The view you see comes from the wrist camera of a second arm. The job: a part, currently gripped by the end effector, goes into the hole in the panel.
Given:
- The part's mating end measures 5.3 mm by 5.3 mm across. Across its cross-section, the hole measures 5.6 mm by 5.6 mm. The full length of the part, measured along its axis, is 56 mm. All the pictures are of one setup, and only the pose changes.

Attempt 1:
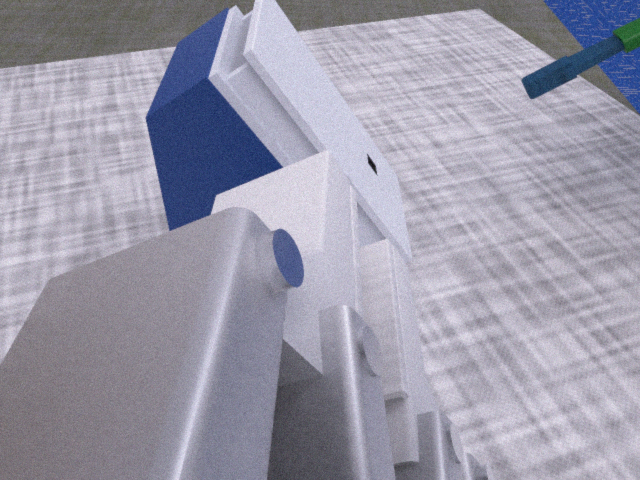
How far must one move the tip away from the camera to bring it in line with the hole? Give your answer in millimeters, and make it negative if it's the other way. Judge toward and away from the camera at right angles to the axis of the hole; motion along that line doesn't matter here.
-1.3

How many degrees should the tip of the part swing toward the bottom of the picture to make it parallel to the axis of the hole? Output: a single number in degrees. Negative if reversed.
1
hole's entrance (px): (372, 164)

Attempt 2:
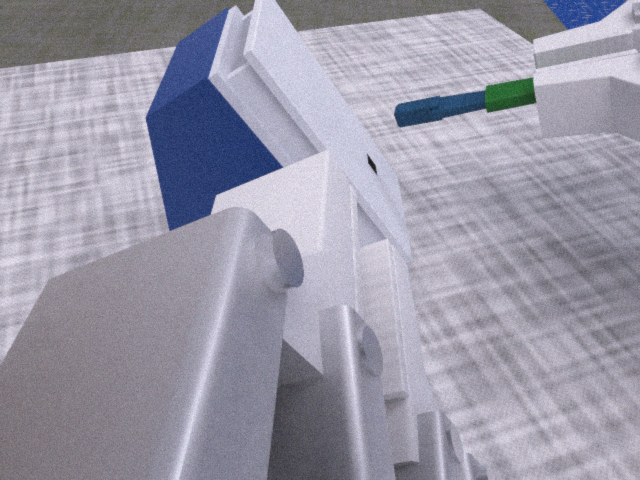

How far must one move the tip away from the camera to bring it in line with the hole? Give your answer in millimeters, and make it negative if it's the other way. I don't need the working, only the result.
4.7

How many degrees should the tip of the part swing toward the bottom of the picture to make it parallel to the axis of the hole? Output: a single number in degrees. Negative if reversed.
18

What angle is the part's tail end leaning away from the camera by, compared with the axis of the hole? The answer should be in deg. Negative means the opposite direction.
-8
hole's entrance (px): (372, 164)

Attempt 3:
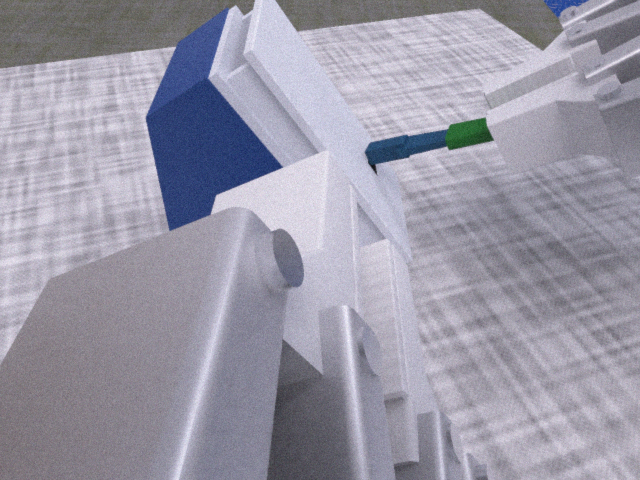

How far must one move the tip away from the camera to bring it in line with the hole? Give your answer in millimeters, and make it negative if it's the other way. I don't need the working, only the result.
2.2

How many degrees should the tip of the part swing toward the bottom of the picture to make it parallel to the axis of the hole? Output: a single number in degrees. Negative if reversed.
15

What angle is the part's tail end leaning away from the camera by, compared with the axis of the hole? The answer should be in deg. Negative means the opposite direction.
-14
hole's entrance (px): (372, 164)

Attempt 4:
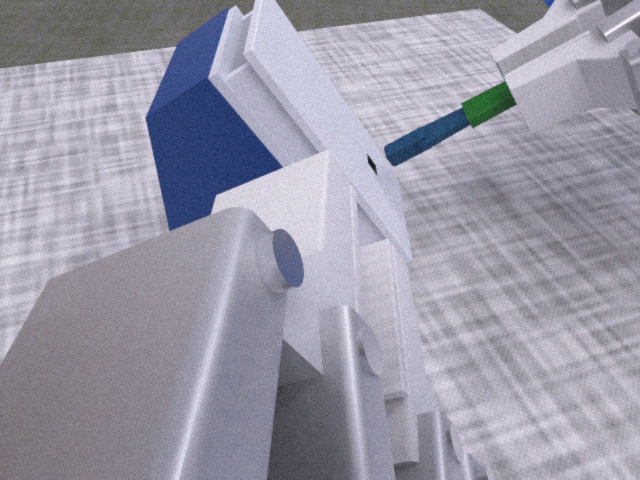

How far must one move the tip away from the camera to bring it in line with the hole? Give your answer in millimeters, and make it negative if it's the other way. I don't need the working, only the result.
2.2

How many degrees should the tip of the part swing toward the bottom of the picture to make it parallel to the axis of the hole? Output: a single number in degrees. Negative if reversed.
0

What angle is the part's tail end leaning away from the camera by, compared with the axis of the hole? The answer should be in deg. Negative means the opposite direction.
0
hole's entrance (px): (372, 164)
